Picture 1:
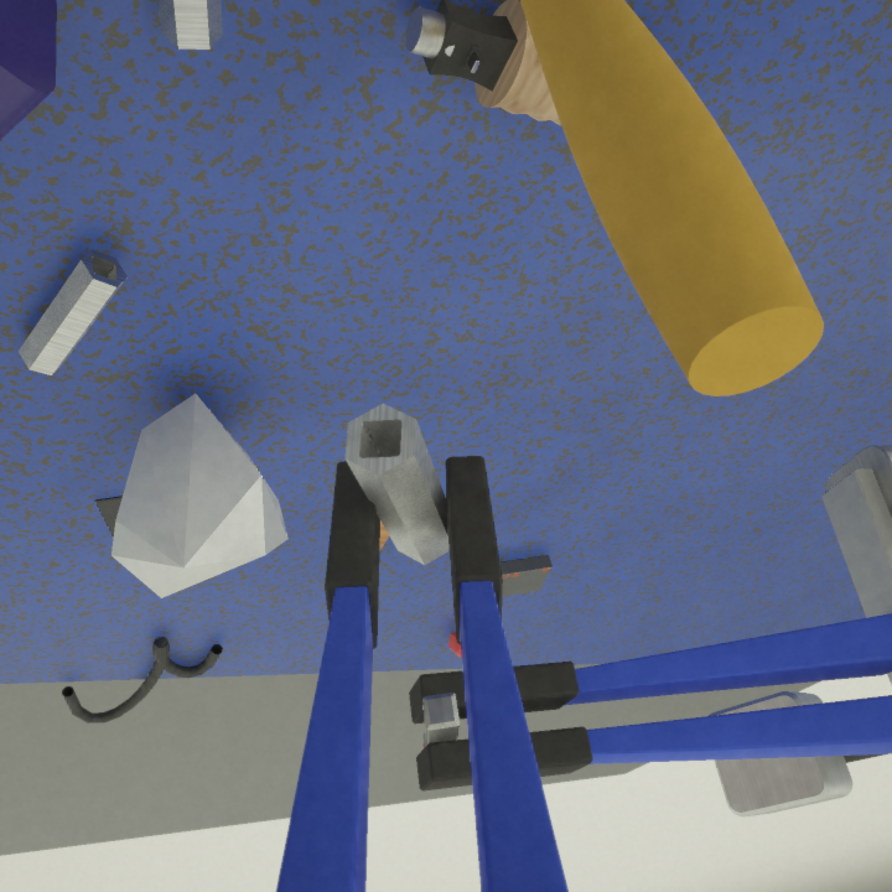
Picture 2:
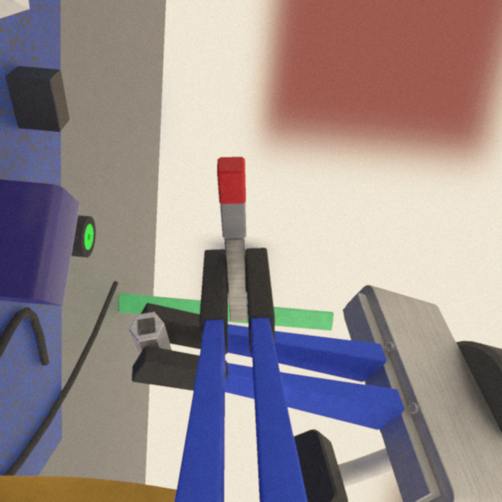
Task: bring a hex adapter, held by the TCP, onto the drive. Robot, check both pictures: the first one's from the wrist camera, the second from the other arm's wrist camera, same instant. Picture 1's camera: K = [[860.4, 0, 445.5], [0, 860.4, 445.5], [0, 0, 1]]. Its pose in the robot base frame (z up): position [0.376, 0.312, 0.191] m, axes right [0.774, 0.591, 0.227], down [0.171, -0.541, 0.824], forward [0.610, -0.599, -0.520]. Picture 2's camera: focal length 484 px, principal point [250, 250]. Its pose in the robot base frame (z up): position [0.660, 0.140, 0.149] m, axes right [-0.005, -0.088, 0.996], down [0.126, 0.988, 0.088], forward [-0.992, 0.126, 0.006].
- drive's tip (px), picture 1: [441, 710]
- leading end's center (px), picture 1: [426, 535]
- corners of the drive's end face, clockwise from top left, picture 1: [425, 698], [452, 694], [456, 722], [429, 726]
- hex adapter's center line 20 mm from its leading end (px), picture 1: [407, 496]
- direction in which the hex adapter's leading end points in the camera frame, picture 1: [0.15, 0.45, 0.88]
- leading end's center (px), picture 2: [146, 326]
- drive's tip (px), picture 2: [238, 315]
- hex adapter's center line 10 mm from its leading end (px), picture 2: [150, 338]
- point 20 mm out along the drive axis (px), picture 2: [240, 346]
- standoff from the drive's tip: 2.3 mm
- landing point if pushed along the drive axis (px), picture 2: [145, 322]
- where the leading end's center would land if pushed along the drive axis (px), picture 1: [426, 539]
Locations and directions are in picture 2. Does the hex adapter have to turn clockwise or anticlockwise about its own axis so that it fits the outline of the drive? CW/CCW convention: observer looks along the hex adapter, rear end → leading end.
anticlockwise
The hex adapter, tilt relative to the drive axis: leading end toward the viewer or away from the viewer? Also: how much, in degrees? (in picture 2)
9° toward
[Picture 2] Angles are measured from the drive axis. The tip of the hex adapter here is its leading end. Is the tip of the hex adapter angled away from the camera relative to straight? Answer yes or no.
no
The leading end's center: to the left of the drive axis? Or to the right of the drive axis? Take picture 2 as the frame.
left
